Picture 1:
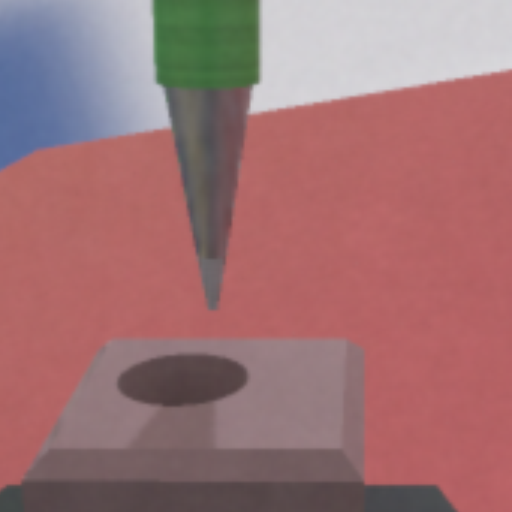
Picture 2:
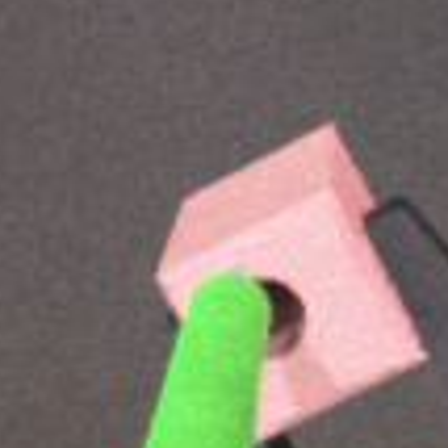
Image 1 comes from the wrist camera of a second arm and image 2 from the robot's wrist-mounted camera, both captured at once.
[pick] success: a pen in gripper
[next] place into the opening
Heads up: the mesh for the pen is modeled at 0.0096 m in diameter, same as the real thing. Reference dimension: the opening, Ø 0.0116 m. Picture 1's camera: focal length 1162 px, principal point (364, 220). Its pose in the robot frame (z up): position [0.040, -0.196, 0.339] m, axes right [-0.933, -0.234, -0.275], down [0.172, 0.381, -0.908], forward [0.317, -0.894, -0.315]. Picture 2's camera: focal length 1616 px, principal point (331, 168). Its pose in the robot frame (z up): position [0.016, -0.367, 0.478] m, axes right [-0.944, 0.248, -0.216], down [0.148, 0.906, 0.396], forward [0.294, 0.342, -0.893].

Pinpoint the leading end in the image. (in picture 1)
(212, 309)
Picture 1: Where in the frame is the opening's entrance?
(183, 378)
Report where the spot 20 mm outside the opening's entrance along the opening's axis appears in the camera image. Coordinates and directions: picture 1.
(173, 158)
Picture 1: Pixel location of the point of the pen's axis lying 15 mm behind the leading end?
(209, 154)
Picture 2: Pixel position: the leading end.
(239, 263)
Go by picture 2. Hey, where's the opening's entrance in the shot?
(263, 319)
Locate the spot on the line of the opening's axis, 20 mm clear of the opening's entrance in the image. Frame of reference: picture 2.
(256, 372)
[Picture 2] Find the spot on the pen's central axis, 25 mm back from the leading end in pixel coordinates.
(227, 320)
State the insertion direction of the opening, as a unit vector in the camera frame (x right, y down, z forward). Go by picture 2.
[0.00, -0.23, 0.97]
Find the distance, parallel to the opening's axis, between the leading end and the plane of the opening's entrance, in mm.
3.2 mm
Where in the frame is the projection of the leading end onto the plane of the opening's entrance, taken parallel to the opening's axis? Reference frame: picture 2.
(240, 255)
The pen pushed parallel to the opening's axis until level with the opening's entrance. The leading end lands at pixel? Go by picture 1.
(214, 340)
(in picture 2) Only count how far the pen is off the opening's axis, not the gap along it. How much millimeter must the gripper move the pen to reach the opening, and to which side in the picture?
4.3 mm to the right
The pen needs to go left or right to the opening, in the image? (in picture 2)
Right
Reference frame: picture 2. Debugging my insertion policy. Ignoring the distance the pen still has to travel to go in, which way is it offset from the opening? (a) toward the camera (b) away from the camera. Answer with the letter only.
a
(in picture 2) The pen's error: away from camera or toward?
Toward the camera.
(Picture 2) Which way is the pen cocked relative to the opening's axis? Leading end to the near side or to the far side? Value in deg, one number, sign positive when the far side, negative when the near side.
+1.4
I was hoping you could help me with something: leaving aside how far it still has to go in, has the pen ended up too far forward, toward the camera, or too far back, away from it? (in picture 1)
back
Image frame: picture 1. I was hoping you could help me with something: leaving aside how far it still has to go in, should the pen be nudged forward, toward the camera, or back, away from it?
forward
